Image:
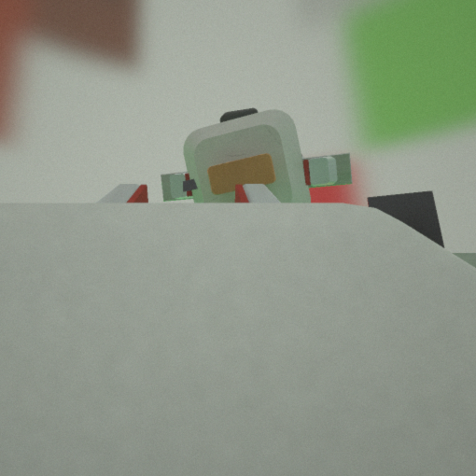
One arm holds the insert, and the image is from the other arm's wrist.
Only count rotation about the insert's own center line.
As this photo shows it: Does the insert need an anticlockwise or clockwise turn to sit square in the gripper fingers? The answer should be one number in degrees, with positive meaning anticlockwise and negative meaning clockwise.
-6
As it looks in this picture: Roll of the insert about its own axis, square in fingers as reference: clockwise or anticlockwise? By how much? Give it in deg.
6° anticlockwise
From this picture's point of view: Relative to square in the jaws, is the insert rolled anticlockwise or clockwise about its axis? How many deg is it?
6° anticlockwise
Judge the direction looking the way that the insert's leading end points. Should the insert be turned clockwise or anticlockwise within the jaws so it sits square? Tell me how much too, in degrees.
6° anticlockwise
